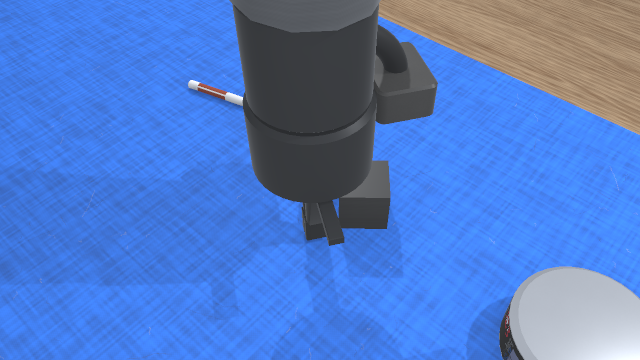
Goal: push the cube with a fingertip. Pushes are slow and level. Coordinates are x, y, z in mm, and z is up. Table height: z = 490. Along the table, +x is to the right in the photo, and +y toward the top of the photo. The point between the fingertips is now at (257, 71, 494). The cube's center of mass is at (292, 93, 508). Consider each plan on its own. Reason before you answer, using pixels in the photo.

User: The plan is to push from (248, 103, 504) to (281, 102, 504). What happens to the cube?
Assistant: Center of mass: (363, 194)
Path: (302, 187) to (347, 188)
Looking along the push, its line passes 9 mm left of the center of mass.
Pushing on the left turns it clockwise.
Answer: It slides, and turns clockwise by about 10° (seen from above).

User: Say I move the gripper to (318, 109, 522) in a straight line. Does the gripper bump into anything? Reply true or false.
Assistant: Path of the gripper's tip: (315, 230) to (399, 163)
Height above the table: 4 mm to 32 mm
After 12 mm, a finger hits the cube at (339, 202).
Answer: true

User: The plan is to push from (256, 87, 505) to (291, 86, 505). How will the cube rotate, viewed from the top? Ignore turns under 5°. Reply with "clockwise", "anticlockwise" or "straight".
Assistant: Center of mass: (363, 194)
Path: (313, 203) to (363, 203)
Looking along the push, its line passes 7 mm right of the center of mass.
Pushing on the right turns it counterclockwise.
Answer: anticlockwise

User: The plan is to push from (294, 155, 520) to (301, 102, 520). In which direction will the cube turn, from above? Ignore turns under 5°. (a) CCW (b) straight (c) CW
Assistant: Center of mass: (363, 194)
Path: (363, 122) to (375, 173)
Looking along the push, its line passes 10 mm left of the center of mass.
Pushing on the left turns it clockwise.
Answer: c

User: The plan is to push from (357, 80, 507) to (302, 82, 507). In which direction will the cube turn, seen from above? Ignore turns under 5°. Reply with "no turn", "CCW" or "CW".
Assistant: Center of mass: (363, 194)
Path: (456, 208) to (378, 206)
Looking along the push, its line passes 10 mm left of the center of mass.
Pushing on the left turns it clockwise.
Answer: CW

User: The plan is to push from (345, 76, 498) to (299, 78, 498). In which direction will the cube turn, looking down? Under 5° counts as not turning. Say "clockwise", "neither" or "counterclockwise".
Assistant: Center of mass: (363, 194)
Path: (437, 219) to (373, 218)
Looking along the push, its line passes 14 mm left of the center of mass.
Pushing on the left turns it clockwise.
Answer: clockwise

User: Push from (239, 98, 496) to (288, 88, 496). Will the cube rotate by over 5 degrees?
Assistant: Center of mass: (363, 194)
Path: (291, 199) to (357, 209)
Looking along the push, its line passes 5 mm right of the center of mass.
Pushing on the right turns it counterclockwise.
Answer: Yes.
